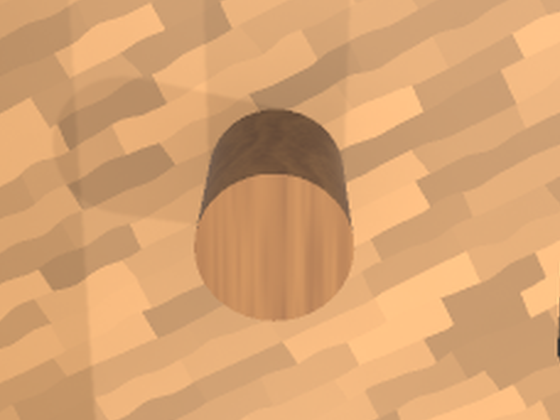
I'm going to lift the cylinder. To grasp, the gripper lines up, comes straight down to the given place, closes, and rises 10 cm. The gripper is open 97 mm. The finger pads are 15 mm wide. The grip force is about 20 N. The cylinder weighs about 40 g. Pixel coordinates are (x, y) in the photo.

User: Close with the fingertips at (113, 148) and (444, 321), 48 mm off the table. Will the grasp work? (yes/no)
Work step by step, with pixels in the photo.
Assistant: Way in: clear.
The fingers overlap it by 4 mm from their tips.
Width at the pads: 39 mm
Once gripped, the pads press on it head-on.
Weight: about 40 g
Center of mass: (275, 207), 2 mm horizontally from the middle of where it's gripped
The pads can hold that.
Answer: yes
